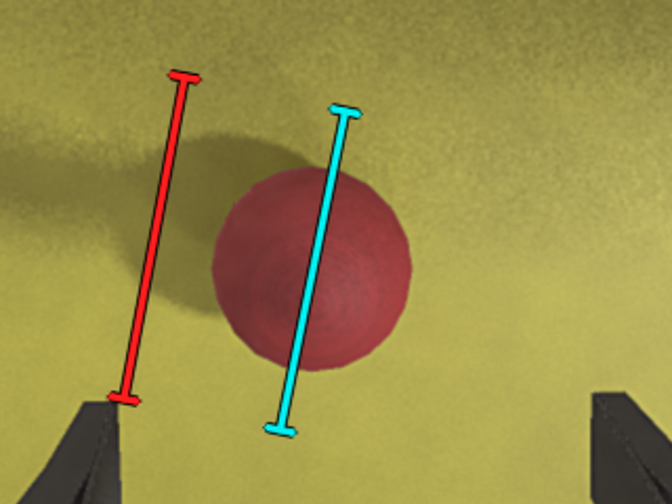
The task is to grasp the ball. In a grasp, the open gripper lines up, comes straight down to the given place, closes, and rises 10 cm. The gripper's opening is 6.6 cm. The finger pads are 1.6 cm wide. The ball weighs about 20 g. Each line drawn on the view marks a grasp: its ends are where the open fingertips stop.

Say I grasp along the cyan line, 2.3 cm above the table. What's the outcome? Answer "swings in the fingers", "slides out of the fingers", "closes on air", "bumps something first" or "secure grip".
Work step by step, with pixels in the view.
Open fingertips: [280, 430] and [345, 111]
Way in: clear.
The fingers overlap it by 1.7 cm from their tips.
Width at the pads: 3.8 cm
Once gripped, the pads press on it about 10° from head-on.
Weight: about 20 g
Center of mass: [311, 267], 0.1 cm horizontally from the middle of where it's gripped
The pads can hold that.
Answer: secure grip
